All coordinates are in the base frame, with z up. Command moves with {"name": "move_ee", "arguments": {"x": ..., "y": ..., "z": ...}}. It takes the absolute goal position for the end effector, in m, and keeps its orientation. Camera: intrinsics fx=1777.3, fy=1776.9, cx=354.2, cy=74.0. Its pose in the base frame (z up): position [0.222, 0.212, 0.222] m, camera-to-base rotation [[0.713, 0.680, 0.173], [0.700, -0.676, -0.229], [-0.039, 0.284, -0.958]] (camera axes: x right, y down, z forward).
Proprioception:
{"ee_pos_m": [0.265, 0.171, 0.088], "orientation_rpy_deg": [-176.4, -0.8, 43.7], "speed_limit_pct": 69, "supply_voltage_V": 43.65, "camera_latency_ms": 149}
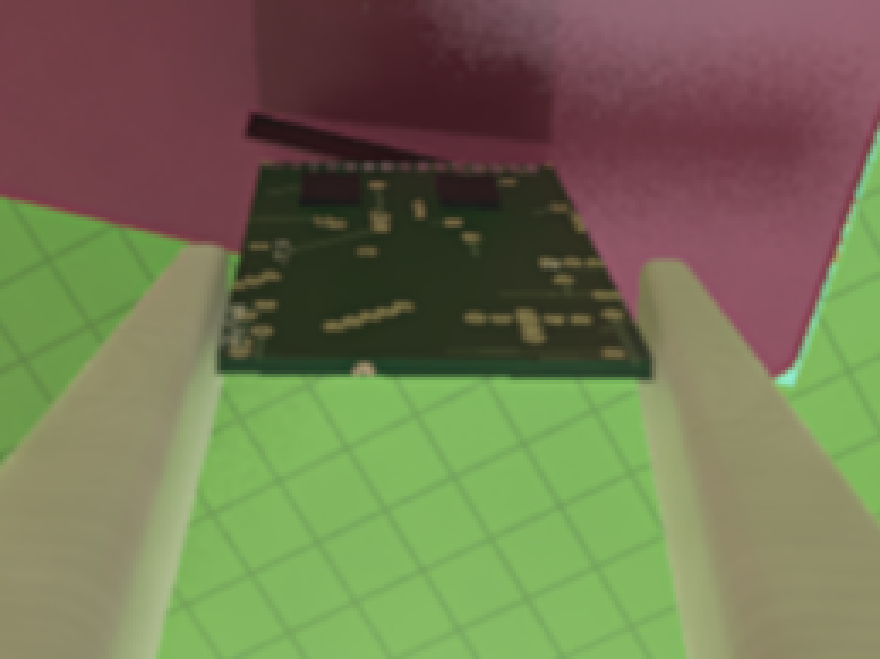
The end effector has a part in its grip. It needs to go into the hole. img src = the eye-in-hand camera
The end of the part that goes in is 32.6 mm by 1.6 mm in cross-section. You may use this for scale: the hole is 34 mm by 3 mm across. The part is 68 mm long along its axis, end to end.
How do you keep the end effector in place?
{"name": "move_ee", "arguments": {"x": 0.265, "y": 0.171, "z": 0.088}}
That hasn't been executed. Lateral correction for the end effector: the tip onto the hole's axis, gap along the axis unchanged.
{"name": "move_ee", "arguments": {"x": 0.264, "y": 0.170, "z": 0.088}}
